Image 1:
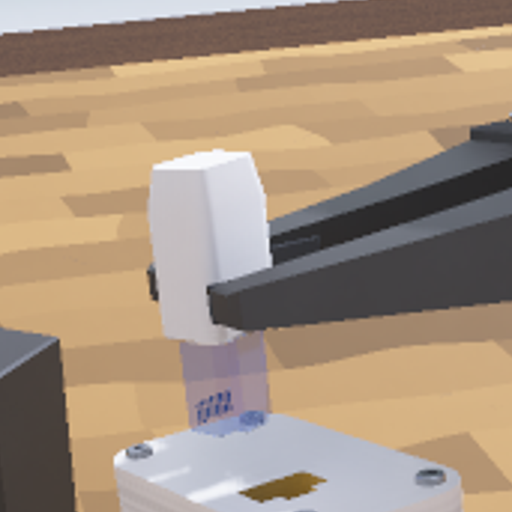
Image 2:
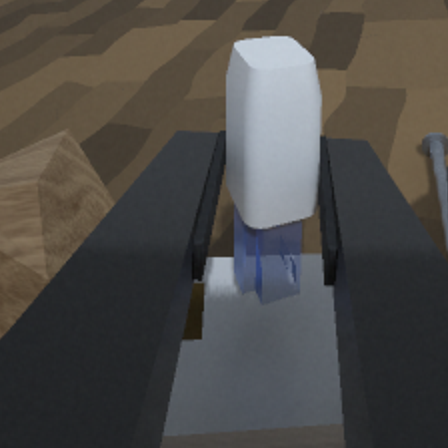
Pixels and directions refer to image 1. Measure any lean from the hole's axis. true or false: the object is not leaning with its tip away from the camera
false

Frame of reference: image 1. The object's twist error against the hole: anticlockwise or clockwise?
The twist error is anticlockwise.

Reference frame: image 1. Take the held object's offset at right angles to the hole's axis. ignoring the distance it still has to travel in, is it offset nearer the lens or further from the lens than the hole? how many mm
further from the lens, 12.9 mm

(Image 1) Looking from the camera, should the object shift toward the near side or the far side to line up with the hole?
Near side

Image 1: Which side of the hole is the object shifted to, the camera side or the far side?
The far side, 12.9 mm.

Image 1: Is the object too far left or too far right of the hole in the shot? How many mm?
Left, 6.4 mm

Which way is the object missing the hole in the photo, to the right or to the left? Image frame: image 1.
It's missing it to the left.
